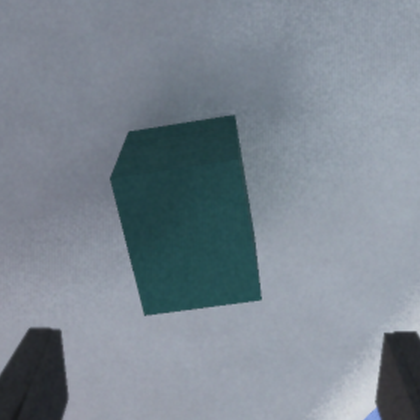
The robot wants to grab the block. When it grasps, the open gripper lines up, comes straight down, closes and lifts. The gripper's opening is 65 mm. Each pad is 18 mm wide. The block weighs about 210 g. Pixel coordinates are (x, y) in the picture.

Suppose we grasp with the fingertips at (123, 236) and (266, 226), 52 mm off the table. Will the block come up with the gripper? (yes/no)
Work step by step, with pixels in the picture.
Way in: clear.
The fingers overlap it by 8 mm from their tips.
Width at the pads: 55 mm
Once gripped, the pads press on it head-on.
Weight: about 210 g
Center of mass: (191, 211), 1 mm horizontally from the middle of where it's gripped
The pads can hold that.
Answer: yes
